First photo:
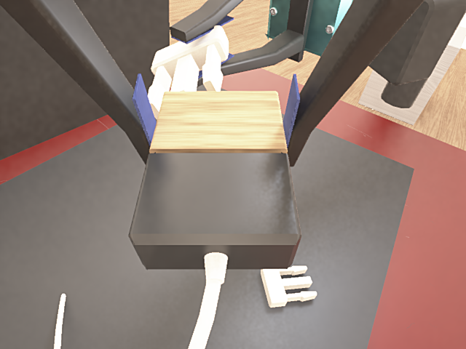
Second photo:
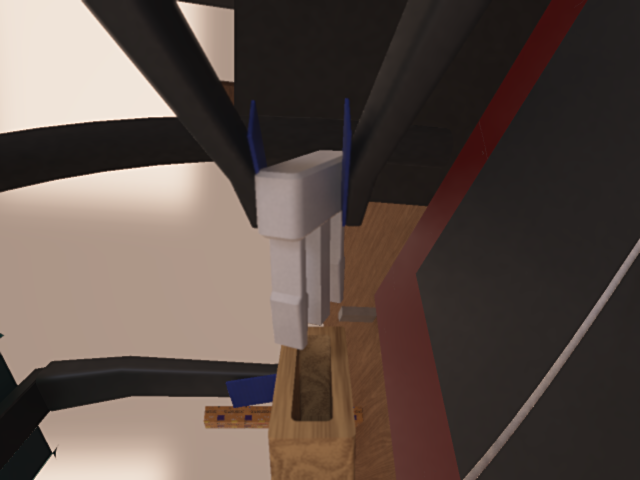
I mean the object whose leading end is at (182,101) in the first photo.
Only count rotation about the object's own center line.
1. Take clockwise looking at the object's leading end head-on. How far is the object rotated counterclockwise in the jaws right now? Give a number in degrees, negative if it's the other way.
23.2
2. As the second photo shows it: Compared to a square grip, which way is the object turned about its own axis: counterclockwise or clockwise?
Clockwise
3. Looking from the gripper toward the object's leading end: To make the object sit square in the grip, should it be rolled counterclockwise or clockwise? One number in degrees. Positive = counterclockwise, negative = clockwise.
23.2
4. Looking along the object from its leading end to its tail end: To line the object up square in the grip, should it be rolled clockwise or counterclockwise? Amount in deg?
Clockwise, 23.2 deg
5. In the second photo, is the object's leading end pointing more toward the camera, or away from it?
Away
